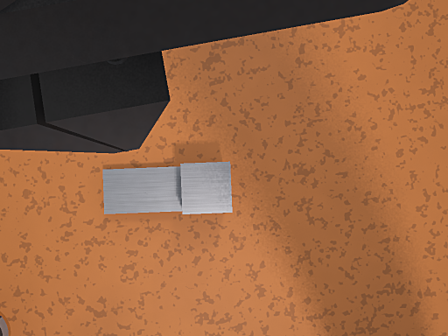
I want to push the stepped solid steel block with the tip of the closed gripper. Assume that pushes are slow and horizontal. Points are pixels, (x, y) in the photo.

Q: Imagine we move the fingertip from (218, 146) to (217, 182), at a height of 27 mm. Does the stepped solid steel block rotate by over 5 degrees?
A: Yes.
